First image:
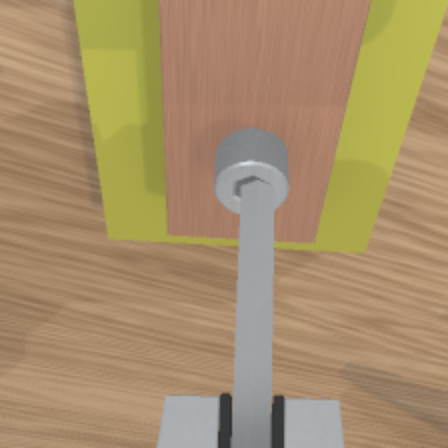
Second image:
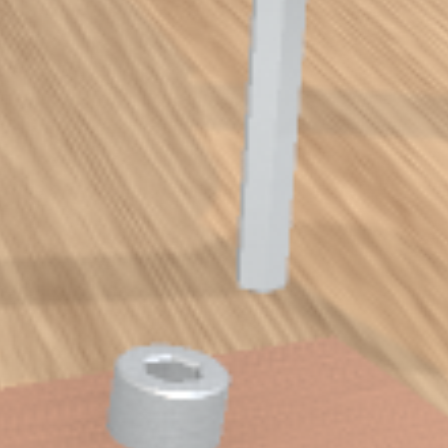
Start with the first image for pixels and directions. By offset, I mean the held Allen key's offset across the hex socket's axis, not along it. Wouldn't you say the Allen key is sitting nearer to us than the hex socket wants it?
Yes
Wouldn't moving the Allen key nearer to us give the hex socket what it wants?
No
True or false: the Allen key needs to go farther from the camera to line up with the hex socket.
True
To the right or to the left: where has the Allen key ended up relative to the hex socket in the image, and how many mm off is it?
To the right, 1 mm
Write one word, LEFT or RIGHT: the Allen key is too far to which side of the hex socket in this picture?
RIGHT
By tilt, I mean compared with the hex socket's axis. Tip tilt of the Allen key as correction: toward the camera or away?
As correction, the tip should be tilted 5.6° away from the camera.
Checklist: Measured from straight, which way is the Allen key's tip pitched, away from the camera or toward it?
The tip is pitched 5.6° toward the camera.
